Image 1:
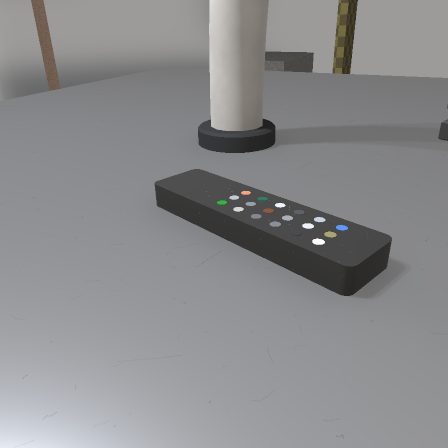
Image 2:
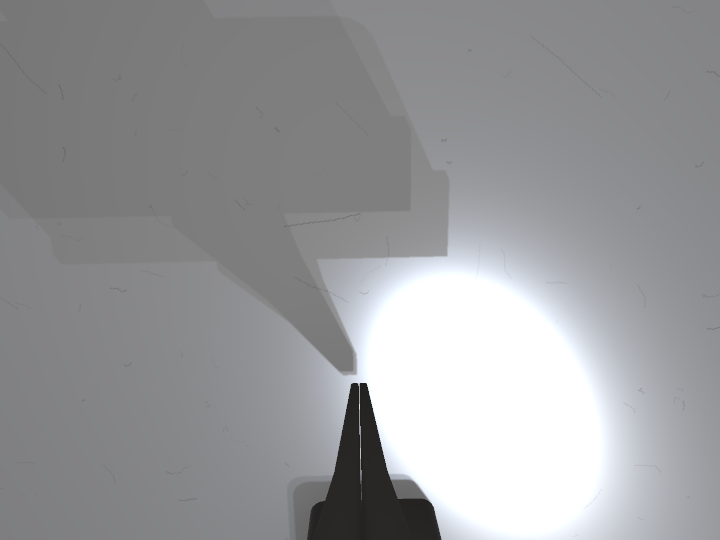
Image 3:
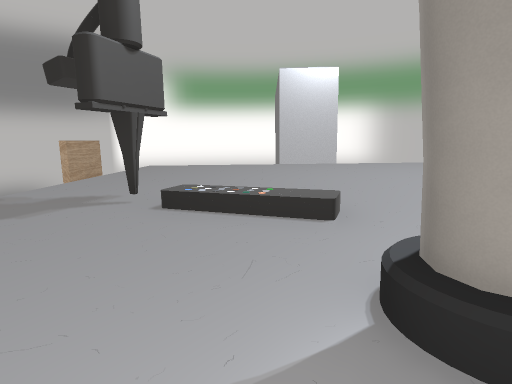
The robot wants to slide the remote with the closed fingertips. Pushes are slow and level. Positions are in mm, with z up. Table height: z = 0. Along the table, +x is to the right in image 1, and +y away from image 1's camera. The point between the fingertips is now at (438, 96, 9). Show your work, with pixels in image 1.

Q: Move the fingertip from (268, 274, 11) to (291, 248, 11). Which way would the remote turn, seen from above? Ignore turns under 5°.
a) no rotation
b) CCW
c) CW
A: Center of mass: (254, 218)
Path: (164, 177) to (189, 187)
Looking along the push, its line passes 1 mm left of the center of mass.
That leaves almost no lever to turn it.
Answer: a
